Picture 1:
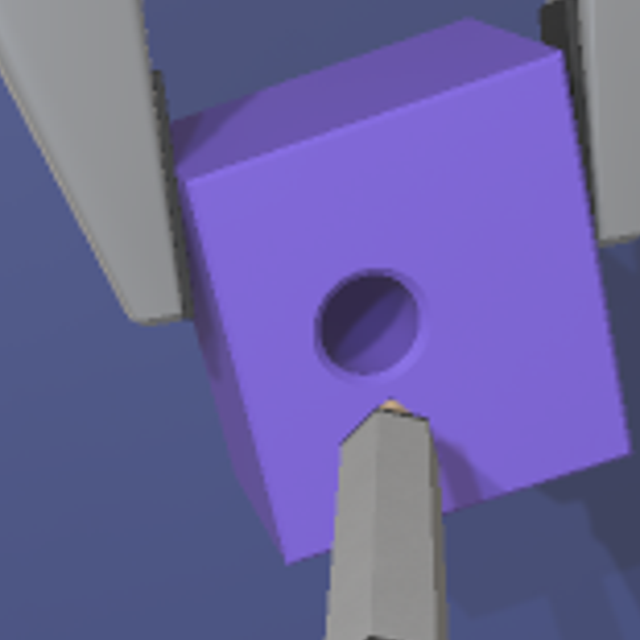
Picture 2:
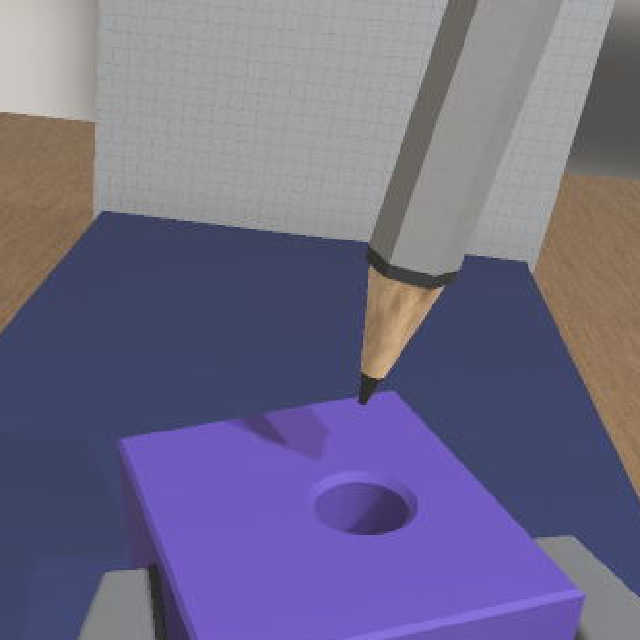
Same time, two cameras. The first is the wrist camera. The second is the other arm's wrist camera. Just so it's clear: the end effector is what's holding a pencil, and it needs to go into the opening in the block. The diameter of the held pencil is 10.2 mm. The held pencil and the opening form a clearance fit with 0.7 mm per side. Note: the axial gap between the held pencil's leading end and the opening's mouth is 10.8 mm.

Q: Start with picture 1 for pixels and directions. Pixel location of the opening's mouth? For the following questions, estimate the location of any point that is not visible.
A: [371, 327]
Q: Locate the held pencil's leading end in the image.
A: [391, 403]
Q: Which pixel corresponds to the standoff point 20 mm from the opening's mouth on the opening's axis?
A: [417, 373]
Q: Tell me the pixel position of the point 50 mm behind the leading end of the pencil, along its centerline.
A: [388, 567]
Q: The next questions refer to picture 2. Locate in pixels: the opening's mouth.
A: [361, 501]
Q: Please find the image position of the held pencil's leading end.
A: [361, 403]
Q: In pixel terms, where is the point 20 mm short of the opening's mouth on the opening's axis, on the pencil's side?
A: [372, 358]
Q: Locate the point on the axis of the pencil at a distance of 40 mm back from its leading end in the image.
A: [485, 55]
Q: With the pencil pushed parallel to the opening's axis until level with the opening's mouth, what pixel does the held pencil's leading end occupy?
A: [356, 475]
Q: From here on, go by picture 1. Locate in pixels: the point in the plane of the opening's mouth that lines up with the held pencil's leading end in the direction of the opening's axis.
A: [368, 377]
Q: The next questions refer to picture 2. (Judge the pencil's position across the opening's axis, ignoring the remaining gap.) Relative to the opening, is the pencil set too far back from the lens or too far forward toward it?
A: Too far back from the lens, 6 mm.
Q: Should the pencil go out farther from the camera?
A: No
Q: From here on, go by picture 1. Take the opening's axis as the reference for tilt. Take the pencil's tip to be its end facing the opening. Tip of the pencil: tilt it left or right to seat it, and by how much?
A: Left by 14°
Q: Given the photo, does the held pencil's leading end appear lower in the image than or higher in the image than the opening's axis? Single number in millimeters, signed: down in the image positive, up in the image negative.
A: 6
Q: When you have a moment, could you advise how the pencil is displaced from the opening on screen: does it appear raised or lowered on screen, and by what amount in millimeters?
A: Lowered, 6 mm
